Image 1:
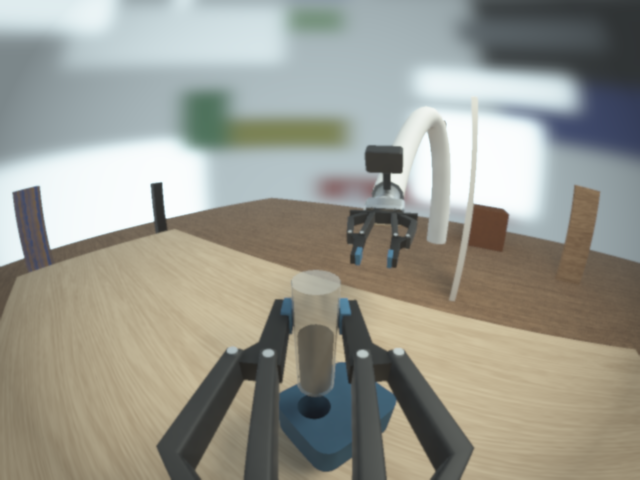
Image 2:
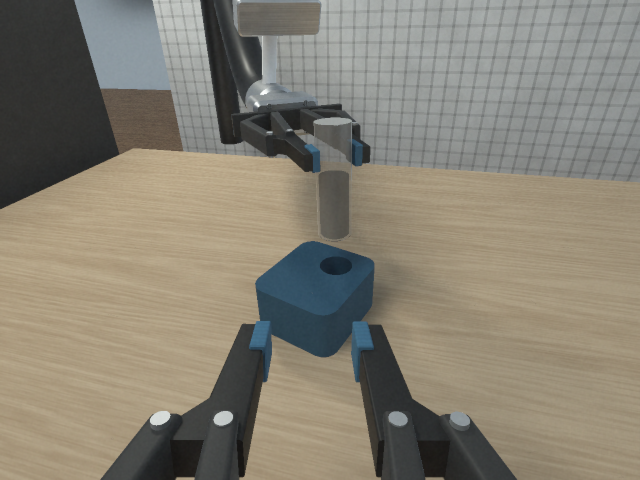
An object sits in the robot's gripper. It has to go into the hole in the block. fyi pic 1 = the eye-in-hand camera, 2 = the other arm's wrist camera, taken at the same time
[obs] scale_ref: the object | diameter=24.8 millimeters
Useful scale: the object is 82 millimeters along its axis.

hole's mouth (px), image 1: (314, 406)
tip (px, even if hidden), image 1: (315, 383)
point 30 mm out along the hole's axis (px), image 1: (314, 382)
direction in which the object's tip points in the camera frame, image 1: [-0.01, 0.94, 0.35]
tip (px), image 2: (334, 234)
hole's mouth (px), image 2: (335, 265)
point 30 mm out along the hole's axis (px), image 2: (336, 232)
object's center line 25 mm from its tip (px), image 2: (334, 203)
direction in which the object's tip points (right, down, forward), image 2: [0.04, 0.89, 0.46]
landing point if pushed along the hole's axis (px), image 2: (334, 265)
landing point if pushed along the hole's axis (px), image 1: (315, 405)
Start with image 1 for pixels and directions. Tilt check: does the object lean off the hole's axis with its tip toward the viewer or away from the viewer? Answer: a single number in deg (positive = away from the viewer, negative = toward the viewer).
3
